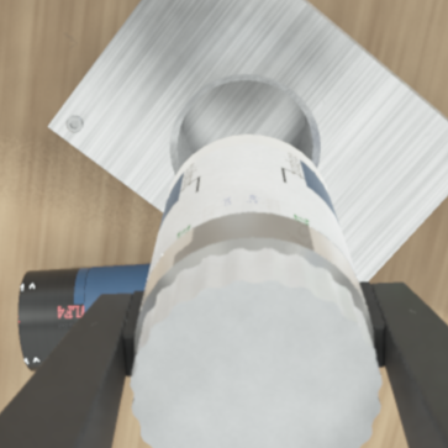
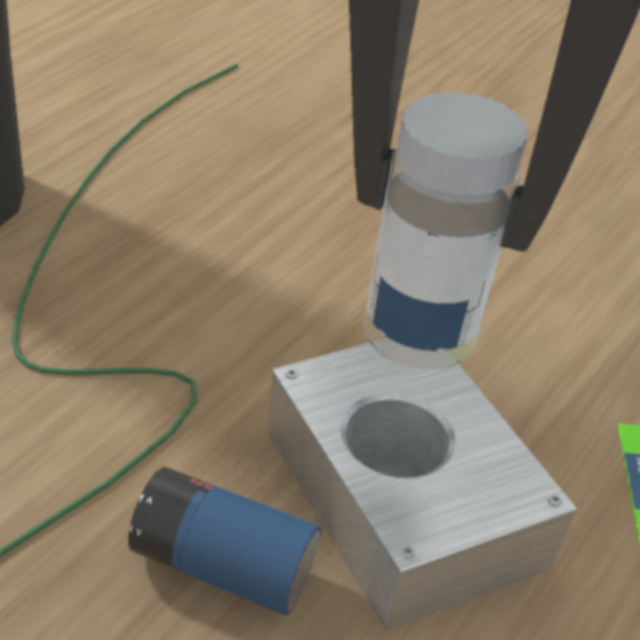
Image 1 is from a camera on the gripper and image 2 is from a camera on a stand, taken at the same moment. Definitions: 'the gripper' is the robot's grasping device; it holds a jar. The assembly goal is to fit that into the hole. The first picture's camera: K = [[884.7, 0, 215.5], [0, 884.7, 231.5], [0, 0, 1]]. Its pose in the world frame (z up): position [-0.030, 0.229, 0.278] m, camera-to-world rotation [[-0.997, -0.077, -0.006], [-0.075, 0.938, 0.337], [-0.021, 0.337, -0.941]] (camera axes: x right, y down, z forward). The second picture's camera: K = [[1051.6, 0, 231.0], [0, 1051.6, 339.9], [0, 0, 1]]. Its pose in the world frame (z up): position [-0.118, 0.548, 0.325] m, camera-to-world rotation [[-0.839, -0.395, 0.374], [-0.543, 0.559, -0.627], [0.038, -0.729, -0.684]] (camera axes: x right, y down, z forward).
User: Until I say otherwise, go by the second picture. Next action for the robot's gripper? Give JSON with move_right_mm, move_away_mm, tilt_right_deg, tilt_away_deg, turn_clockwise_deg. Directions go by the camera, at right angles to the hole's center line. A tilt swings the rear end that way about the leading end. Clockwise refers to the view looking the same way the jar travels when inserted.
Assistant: {"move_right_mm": 0.2, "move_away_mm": 1.6, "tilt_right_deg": 0, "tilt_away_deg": 0, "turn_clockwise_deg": 0}
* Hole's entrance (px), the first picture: (245, 149)
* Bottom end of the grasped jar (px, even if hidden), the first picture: (247, 212)
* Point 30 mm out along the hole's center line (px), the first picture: (246, 179)
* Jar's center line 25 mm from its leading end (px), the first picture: (249, 252)
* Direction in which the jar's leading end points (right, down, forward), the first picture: [0.02, -0.34, 0.94]
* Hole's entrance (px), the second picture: (397, 433)
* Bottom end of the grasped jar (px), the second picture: (418, 335)
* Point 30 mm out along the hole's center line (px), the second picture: (410, 376)
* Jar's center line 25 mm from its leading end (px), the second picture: (431, 277)
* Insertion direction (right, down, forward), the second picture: [-0.04, 0.73, 0.68]
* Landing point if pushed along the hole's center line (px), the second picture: (396, 436)
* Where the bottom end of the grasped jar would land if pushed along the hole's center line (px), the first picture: (245, 155)

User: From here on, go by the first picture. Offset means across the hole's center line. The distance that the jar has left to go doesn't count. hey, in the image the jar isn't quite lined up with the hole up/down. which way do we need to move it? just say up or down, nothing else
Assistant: up

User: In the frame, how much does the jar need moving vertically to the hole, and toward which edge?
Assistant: 1.6 mm, toward the top edge

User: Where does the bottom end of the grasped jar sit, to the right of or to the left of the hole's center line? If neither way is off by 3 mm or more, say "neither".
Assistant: neither
